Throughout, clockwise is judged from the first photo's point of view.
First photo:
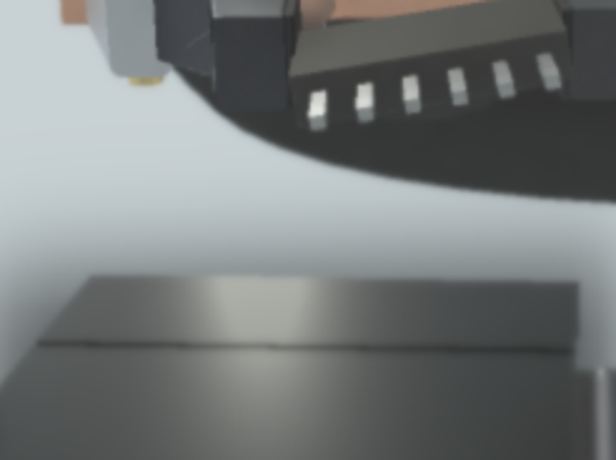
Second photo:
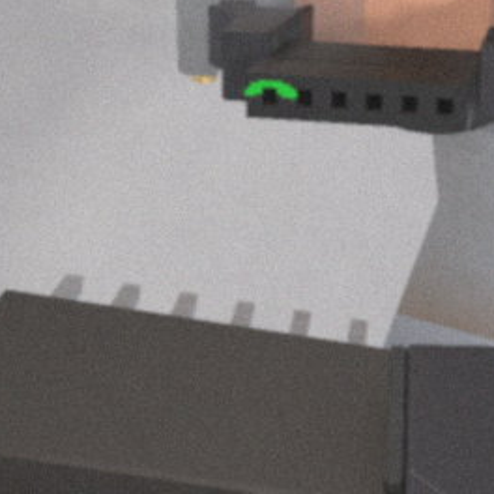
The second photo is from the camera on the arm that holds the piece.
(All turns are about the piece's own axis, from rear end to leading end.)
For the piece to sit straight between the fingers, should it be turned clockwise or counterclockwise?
clockwise
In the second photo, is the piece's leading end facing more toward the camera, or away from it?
away
